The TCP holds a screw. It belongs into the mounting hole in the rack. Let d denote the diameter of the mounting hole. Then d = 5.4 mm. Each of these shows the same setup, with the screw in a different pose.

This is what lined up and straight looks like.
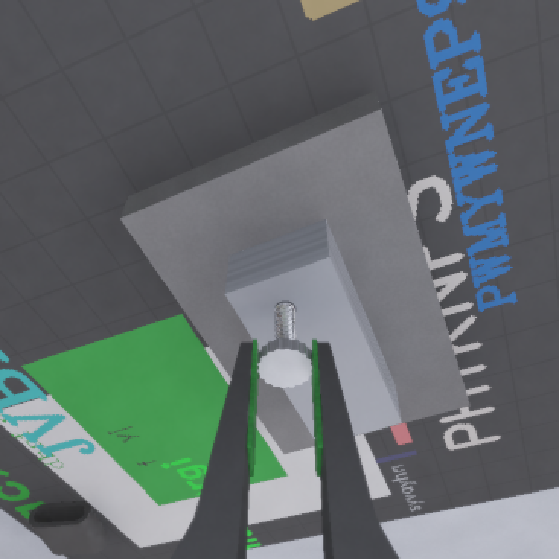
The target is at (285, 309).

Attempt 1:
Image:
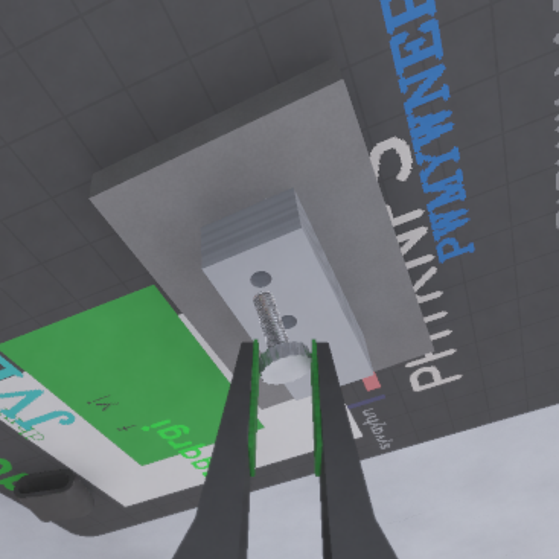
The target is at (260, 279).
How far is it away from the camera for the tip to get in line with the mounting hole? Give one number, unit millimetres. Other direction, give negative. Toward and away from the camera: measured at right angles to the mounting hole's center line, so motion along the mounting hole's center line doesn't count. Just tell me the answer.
3.8
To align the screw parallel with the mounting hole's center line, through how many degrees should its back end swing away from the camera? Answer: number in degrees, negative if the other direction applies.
-11
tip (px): (262, 297)
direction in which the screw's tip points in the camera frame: [-0.28, -0.85, 0.45]

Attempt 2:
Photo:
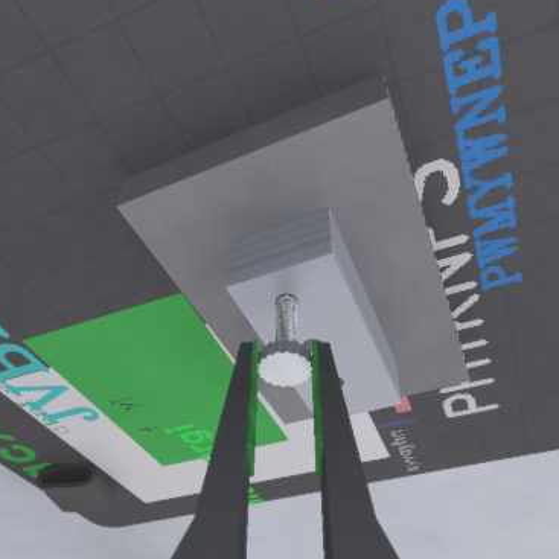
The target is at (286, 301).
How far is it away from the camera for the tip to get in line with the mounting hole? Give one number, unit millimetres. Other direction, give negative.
-0.2
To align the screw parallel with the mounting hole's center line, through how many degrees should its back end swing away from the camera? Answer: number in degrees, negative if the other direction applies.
0
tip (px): (286, 303)
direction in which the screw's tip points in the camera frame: [0.02, -0.80, 0.61]

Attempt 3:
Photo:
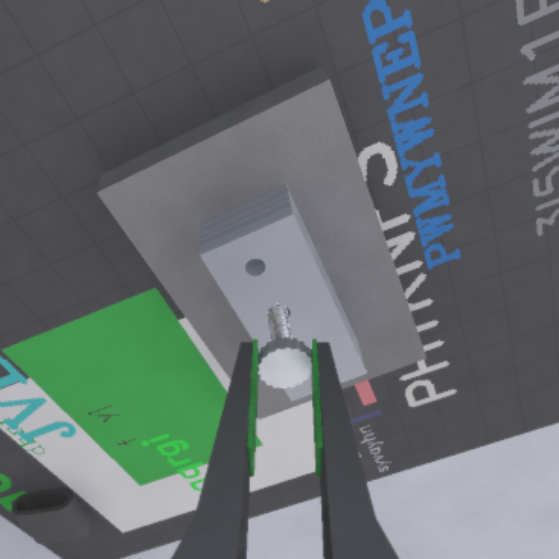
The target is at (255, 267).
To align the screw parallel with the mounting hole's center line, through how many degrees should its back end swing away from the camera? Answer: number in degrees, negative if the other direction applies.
0
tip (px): (277, 311)
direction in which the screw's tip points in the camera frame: [-0.10, -0.70, 0.71]

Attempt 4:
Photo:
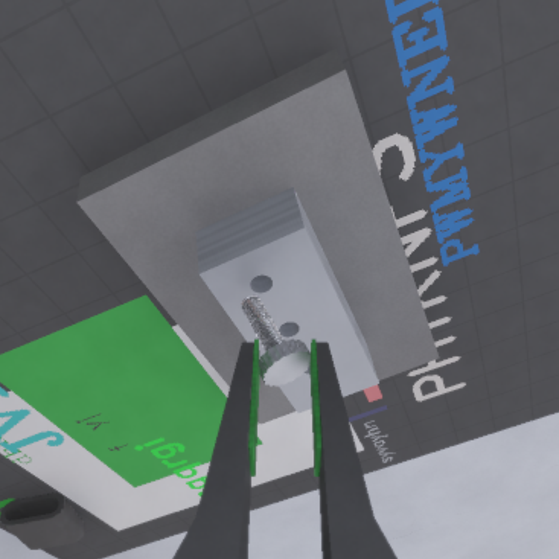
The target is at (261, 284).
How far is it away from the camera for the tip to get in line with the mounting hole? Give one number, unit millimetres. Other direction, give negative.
-1.5
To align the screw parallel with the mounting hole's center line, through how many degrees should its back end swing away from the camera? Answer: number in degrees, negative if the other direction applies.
-11
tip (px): (250, 301)
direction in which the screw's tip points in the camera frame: [-0.43, -0.78, 0.45]

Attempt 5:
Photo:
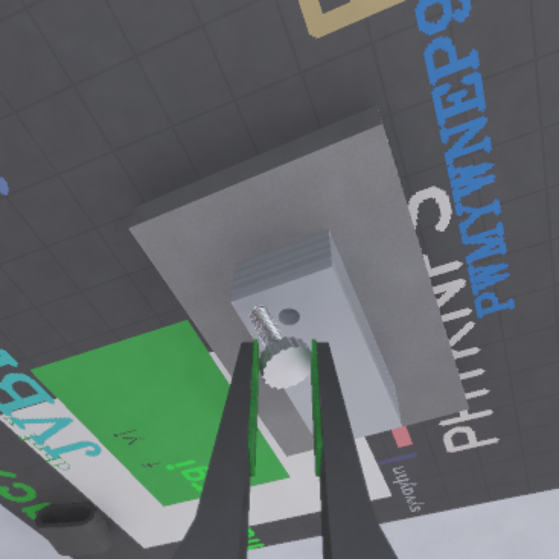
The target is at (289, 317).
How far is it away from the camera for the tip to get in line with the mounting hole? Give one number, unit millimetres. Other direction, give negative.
3.6
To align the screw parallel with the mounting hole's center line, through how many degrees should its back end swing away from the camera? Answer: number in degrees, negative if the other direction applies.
1
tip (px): (258, 313)
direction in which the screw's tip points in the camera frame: [-0.36, -0.67, 0.66]

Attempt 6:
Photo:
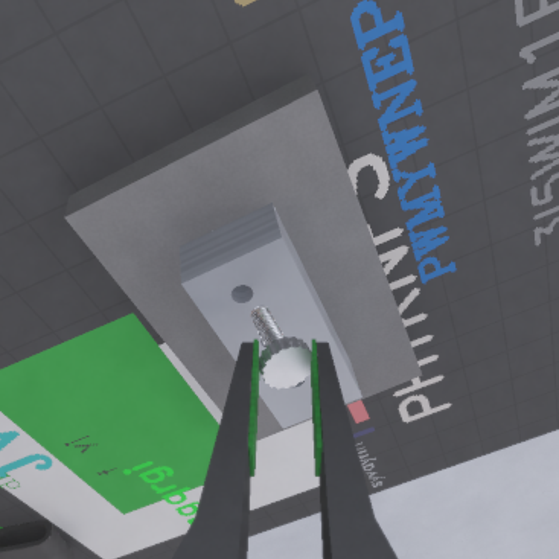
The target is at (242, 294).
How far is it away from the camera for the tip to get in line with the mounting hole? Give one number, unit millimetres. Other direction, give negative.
-2.2
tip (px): (259, 313)
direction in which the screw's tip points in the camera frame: [-0.33, -0.66, 0.67]
